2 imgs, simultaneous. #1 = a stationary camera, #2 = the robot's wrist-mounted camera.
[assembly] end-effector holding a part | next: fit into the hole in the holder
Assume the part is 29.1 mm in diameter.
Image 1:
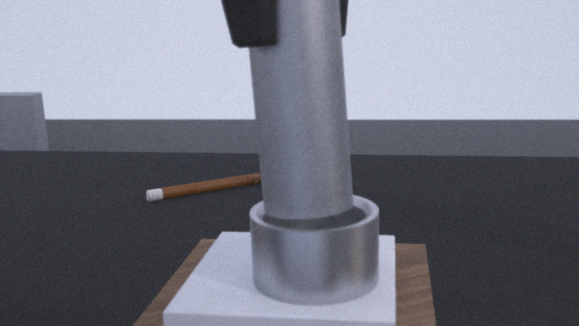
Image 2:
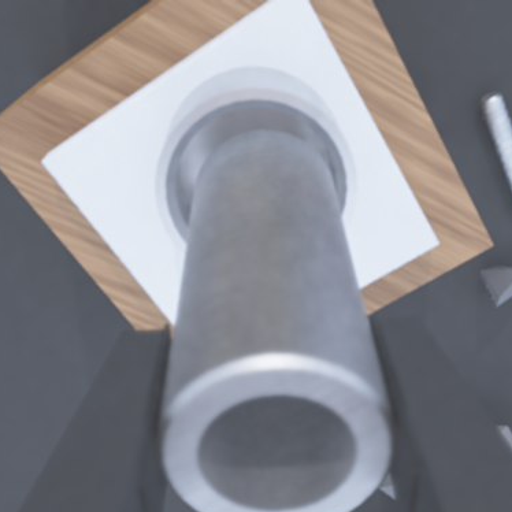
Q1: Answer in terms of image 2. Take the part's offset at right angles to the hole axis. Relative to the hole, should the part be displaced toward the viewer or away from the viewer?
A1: Toward the viewer

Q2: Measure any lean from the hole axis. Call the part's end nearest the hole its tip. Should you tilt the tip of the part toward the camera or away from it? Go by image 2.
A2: away

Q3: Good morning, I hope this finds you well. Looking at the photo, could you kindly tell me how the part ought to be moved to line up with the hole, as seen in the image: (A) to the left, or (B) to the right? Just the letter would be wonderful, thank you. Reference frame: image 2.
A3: A
